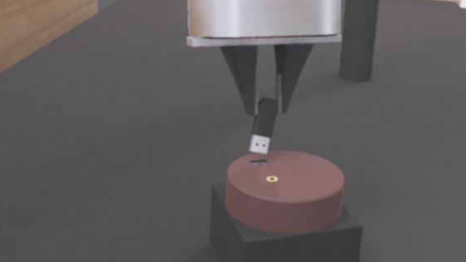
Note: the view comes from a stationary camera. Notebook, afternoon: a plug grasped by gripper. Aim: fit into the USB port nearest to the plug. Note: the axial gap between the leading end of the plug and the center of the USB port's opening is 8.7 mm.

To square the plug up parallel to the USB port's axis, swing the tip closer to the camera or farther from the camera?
Farther
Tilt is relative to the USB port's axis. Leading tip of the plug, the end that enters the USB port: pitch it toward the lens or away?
Away
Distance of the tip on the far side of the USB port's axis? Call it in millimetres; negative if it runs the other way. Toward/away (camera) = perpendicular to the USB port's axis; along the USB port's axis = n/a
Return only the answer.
-4
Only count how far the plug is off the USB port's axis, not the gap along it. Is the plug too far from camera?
No
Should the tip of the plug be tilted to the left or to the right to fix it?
The tip should be tilted to the right.
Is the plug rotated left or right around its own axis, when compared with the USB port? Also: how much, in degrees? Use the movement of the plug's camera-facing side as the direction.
Hard to tell from this view: probably between 9° left and 19° right. A closer look or another angle would help.
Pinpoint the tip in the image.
(257, 152)
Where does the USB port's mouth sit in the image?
(258, 161)
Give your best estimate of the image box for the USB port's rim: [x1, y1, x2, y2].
[249, 159, 268, 163]
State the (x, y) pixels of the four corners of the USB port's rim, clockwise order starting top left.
(249, 160), (265, 159), (268, 162), (251, 163)
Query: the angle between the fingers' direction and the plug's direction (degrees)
16°
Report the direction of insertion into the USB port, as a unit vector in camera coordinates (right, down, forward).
[-0.07, 0.95, 0.31]
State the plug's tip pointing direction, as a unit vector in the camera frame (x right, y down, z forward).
[-0.20, 0.98, -0.06]
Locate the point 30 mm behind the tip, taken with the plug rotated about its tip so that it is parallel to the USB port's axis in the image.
(260, 113)
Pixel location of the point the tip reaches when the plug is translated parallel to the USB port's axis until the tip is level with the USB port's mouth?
(257, 163)
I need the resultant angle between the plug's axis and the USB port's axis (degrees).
23°
